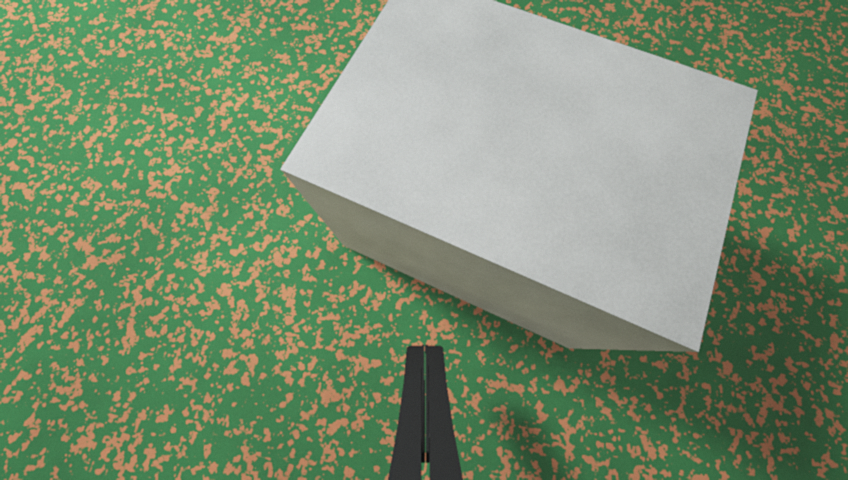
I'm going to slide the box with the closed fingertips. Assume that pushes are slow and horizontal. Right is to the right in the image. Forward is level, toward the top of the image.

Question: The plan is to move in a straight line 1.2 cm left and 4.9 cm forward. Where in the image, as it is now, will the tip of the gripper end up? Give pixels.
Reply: (393, 216)

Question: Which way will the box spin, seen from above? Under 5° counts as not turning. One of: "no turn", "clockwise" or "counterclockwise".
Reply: clockwise

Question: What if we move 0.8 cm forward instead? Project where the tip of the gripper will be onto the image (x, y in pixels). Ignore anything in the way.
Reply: (424, 326)

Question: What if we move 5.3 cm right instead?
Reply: (577, 348)
